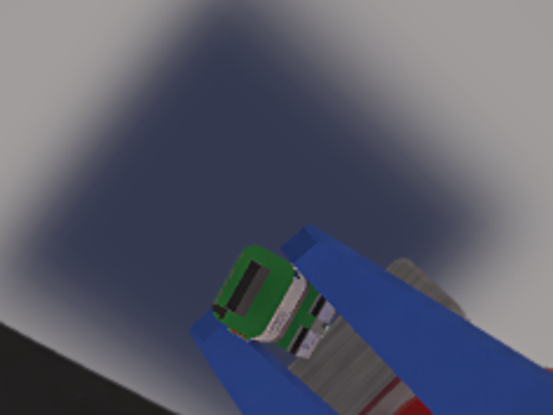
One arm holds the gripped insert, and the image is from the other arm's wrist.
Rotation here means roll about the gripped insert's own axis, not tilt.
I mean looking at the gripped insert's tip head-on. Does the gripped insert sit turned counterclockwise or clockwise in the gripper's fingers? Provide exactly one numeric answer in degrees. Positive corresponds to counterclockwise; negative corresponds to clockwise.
20
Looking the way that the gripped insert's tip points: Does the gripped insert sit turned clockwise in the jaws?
Yes
